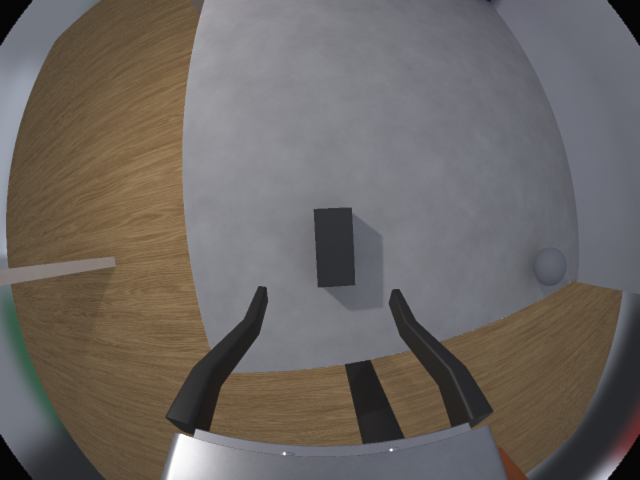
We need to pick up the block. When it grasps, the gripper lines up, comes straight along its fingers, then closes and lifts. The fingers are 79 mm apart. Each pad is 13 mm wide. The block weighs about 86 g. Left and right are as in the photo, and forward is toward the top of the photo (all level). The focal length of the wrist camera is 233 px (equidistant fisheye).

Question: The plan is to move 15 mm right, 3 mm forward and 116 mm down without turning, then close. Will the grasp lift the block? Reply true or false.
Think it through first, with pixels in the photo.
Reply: Open fingertips: [301, 266] and [371, 267]
Their height above the table: 24 mm
Way in: clear.
The fingers overlap it by 5 mm from their tips.
Width at the pads: 43 mm
Once gripped, the pads press on it about 10° from head-on.
Weight: about 86 g
Center of mass: [333, 247]
The pads can hold that.
Answer: true

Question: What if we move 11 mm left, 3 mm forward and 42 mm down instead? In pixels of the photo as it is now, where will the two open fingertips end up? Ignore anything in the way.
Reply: [264, 277] and [361, 280]

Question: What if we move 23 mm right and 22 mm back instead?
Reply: [304, 327] and [418, 325]

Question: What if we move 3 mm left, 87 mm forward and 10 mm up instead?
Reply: [260, 154] and [390, 159]

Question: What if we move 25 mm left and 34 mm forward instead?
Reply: [229, 240] and [354, 244]

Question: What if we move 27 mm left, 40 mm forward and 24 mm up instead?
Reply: [211, 231] and [357, 235]

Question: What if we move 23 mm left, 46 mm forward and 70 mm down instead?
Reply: [258, 226] and [343, 229]

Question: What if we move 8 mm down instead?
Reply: [270, 291] and [386, 293]

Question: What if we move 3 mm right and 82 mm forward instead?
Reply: [273, 165] and [395, 171]
